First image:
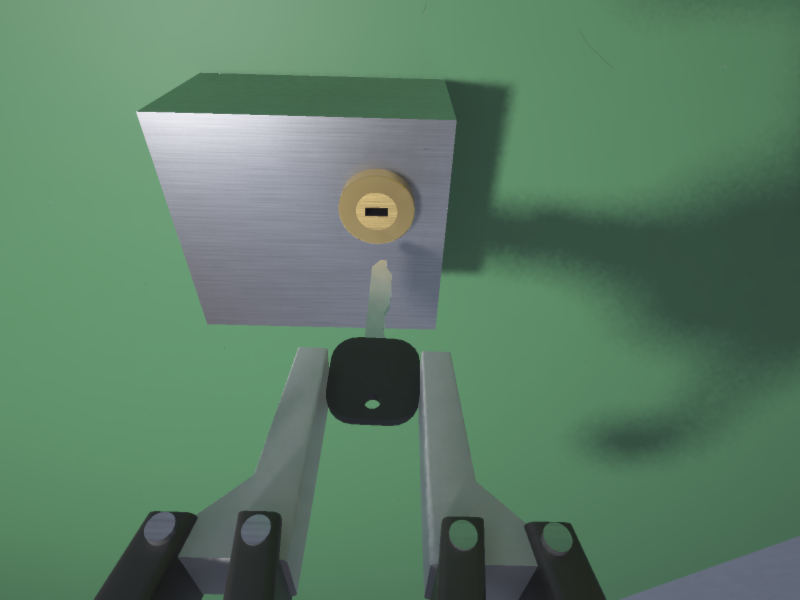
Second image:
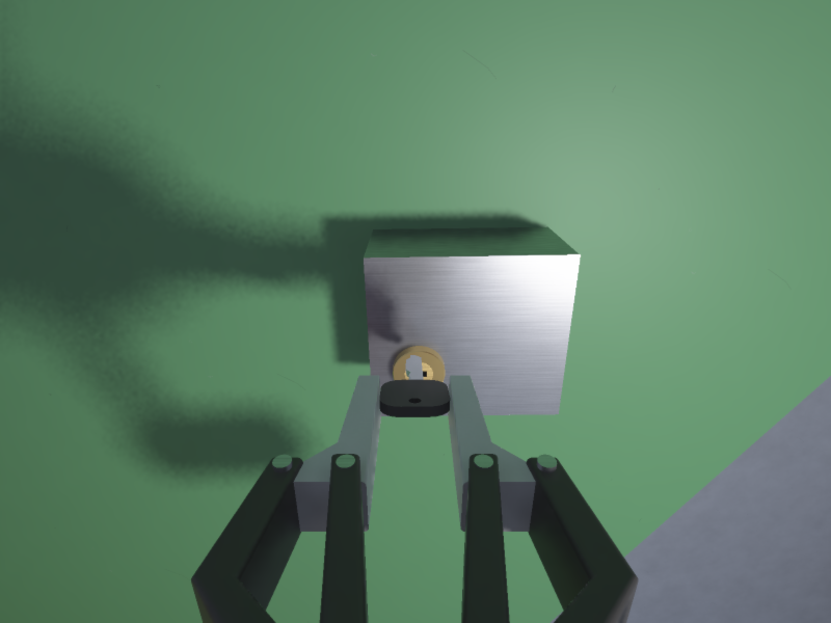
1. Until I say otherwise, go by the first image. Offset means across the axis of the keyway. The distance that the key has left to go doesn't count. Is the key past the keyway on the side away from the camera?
Yes
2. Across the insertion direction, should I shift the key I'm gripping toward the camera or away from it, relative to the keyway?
I should shift it toward the camera.
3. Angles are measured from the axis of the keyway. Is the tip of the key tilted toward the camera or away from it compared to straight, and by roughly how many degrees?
Toward the camera, 11°
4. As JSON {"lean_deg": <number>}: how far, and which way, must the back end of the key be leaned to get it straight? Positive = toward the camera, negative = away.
{"lean_deg": 11}
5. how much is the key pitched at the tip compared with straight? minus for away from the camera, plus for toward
+11°
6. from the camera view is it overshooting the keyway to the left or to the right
to the right
